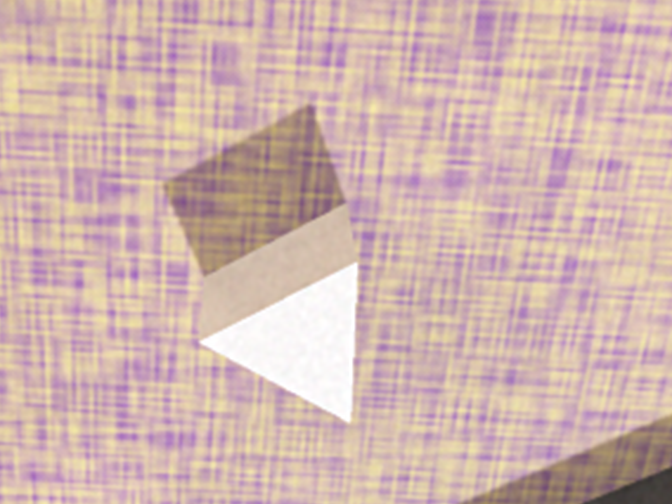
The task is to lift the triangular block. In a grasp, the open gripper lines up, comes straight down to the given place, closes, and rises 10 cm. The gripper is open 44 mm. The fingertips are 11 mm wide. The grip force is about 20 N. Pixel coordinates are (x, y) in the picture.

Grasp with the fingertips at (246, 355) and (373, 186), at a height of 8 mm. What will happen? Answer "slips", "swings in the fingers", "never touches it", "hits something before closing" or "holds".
holds
